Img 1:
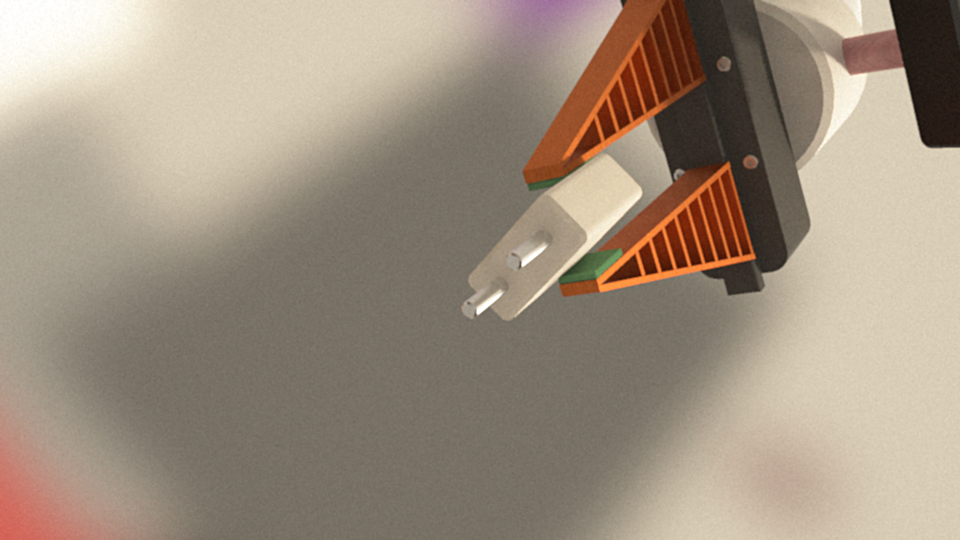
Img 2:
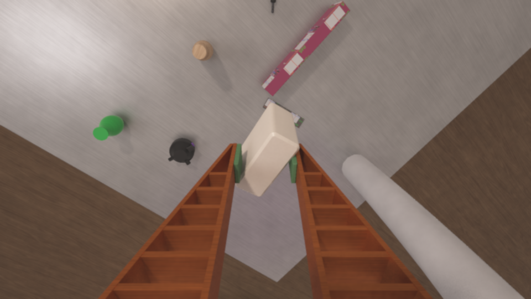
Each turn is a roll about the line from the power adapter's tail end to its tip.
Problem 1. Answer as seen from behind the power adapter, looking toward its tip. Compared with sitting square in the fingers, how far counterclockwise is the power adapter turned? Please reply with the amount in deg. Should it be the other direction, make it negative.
-31.4
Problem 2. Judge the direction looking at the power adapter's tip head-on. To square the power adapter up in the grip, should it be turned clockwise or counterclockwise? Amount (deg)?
31.4° clockwise
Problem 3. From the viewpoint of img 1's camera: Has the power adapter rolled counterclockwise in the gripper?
Yes
